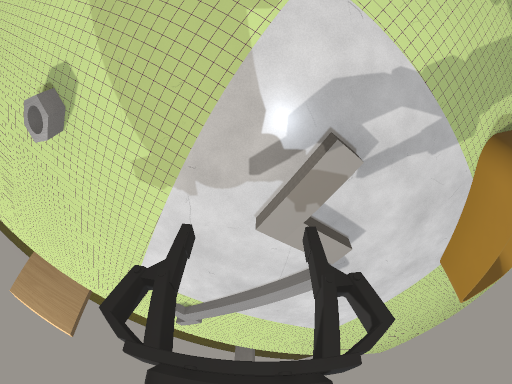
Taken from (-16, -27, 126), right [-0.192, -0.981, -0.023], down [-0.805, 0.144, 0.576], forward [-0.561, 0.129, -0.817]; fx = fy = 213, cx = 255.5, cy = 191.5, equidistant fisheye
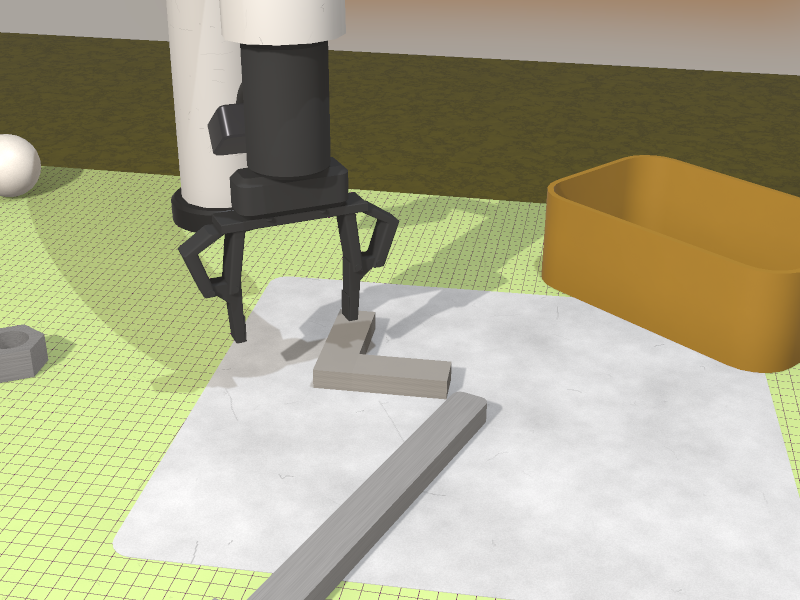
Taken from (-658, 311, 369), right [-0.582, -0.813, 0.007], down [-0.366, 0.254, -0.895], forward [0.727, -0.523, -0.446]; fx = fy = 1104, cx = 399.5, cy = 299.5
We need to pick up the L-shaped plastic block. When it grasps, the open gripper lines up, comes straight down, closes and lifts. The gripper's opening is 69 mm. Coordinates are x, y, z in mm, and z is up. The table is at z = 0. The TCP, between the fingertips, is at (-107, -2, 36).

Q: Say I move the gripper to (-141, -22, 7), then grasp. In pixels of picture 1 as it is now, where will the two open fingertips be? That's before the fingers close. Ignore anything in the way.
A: (240, 232) and (324, 232)

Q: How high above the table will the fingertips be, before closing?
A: 7 mm

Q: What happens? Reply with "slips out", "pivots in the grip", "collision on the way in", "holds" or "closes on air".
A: collision on the way in

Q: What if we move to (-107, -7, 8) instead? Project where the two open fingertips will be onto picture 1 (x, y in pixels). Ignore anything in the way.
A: (208, 203) and (304, 204)

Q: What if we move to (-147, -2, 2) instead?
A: (219, 235) and (300, 236)

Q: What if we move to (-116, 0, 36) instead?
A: (196, 240) and (301, 243)

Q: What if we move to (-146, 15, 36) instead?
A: (192, 267) and (282, 270)
